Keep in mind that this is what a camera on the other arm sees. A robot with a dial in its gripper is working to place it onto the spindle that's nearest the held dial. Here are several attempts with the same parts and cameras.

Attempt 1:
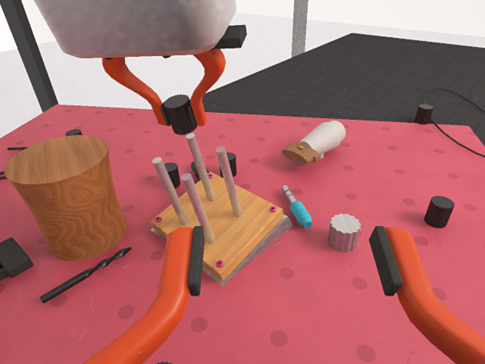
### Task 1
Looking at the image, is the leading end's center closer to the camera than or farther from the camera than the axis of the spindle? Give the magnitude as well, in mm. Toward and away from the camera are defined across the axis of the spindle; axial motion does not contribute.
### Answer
closer, 2.4 mm
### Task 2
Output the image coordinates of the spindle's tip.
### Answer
[190, 135]

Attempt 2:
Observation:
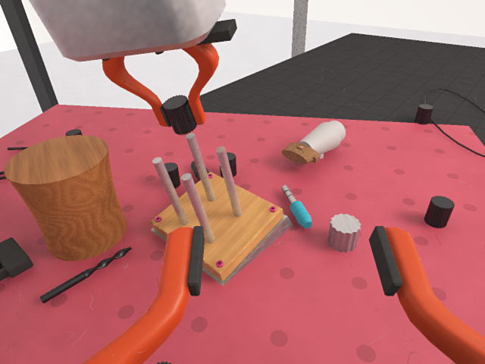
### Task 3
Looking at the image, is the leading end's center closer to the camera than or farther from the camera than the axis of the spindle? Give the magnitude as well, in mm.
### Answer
farther, 1.9 mm
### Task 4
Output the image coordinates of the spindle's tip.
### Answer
[190, 135]

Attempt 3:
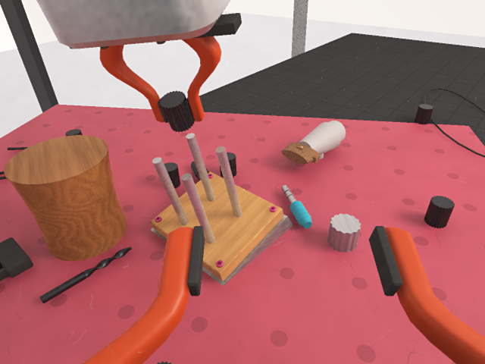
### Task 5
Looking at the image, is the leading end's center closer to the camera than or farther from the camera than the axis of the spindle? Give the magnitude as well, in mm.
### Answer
closer, 1.3 mm
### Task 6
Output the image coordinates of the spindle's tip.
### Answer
[190, 135]

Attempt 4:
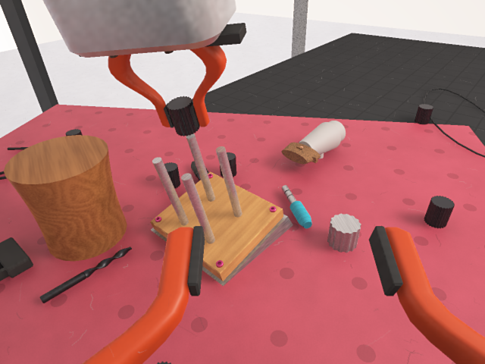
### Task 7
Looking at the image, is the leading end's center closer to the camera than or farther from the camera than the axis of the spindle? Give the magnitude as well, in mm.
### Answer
0.0 mm
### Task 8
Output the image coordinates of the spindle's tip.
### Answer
[190, 135]

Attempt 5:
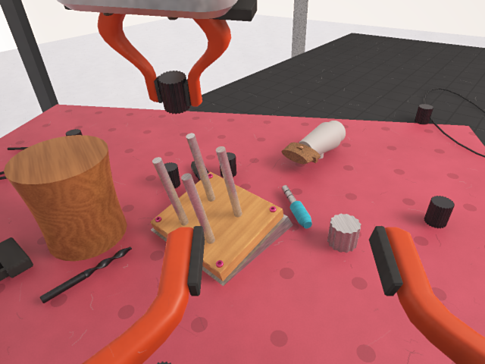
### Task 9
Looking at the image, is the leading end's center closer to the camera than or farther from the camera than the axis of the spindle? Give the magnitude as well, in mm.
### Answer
closer, 3.0 mm
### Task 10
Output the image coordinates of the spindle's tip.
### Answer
[190, 135]

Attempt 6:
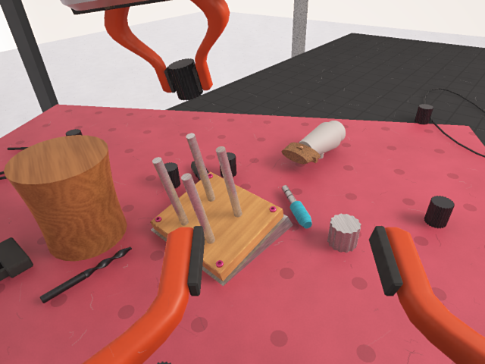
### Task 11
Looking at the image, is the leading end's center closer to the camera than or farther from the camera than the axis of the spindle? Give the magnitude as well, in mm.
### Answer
farther, 3.4 mm
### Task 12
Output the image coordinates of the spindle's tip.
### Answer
[190, 135]

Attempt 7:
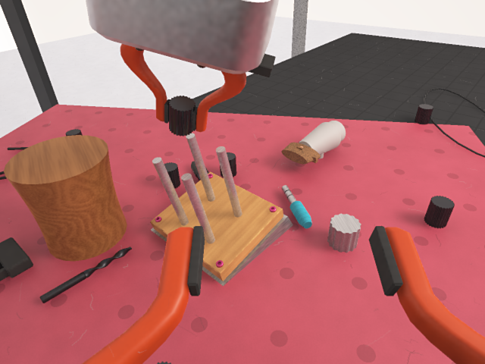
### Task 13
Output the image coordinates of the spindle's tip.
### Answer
[190, 135]

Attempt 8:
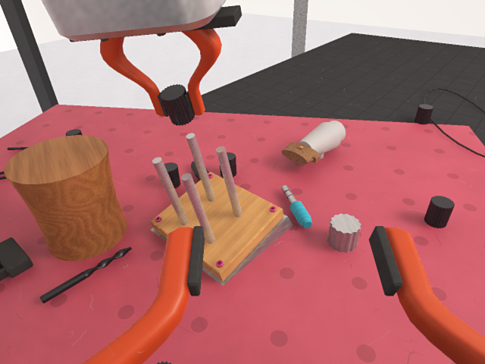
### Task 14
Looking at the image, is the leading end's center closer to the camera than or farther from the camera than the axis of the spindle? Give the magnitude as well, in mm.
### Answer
farther, 1.3 mm
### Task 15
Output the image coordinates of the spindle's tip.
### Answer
[190, 135]
